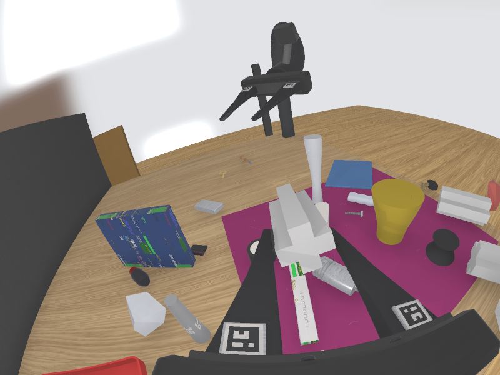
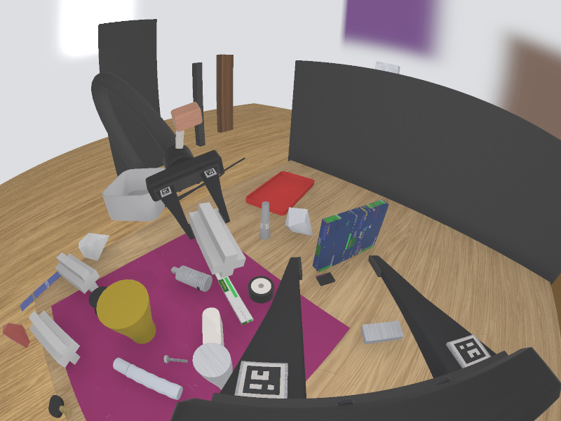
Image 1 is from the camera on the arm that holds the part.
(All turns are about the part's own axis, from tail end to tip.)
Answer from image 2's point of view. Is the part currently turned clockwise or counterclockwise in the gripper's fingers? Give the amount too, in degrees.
clockwise, 21°
